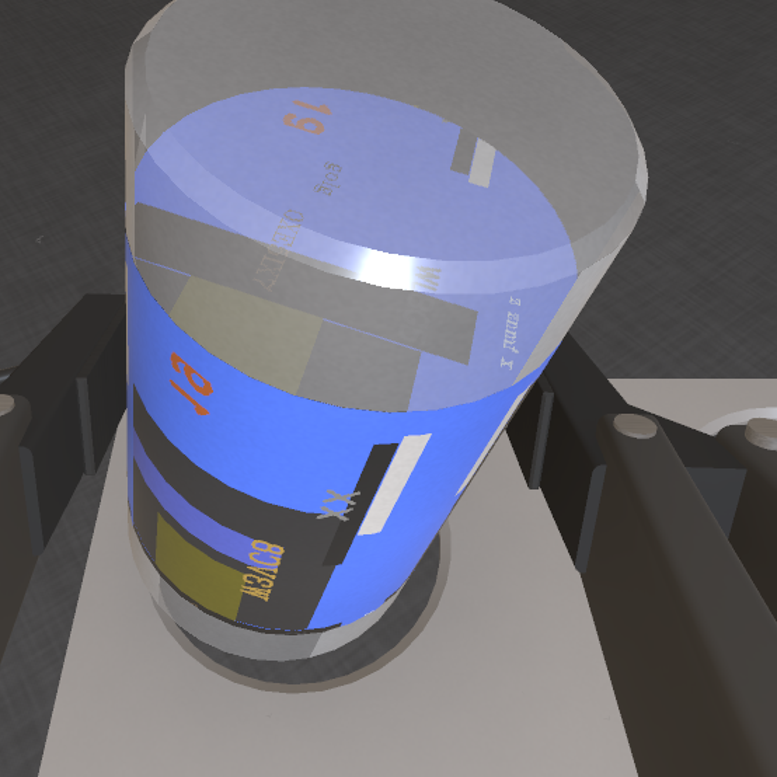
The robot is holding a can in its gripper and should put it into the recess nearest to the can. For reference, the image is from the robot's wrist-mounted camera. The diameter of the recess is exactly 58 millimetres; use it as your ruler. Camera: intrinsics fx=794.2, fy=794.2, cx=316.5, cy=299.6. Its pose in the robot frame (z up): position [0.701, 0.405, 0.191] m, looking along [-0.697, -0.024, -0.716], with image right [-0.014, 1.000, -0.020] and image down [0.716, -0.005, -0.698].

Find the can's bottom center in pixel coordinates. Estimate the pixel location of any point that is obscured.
[273, 515]
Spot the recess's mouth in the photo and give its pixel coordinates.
[297, 531]
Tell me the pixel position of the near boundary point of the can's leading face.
[283, 652]
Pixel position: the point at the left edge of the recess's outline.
[154, 548]
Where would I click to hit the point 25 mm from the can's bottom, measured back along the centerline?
[292, 450]
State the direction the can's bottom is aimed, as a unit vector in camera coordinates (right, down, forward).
[-0.17, 0.66, 0.74]
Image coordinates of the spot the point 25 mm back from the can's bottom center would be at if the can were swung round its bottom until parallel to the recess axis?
[264, 444]
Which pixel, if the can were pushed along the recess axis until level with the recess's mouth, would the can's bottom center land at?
[274, 528]
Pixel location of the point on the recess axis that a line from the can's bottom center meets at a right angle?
[296, 518]
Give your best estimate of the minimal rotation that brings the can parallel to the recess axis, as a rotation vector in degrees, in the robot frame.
[11, -2, 0]
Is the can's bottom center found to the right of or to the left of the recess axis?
left
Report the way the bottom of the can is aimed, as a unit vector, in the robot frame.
[-0.04, -0.19, -0.98]
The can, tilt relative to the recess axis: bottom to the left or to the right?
left
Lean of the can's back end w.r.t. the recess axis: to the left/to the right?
right
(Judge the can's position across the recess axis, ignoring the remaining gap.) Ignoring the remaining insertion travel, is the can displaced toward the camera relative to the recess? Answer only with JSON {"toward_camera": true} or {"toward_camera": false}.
{"toward_camera": false}
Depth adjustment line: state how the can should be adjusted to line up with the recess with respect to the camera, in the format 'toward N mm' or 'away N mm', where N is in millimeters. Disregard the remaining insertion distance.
toward 1.3 mm
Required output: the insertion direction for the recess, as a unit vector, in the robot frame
[0.00, 0.00, -1.00]
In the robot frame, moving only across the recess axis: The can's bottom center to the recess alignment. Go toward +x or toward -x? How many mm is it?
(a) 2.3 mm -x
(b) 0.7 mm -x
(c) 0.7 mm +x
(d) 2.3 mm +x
c
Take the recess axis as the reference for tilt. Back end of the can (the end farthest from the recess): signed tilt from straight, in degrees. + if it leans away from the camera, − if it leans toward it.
-3.8°
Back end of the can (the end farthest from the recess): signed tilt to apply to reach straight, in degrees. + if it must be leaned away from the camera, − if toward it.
3.8°
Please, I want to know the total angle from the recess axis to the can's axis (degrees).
11.3
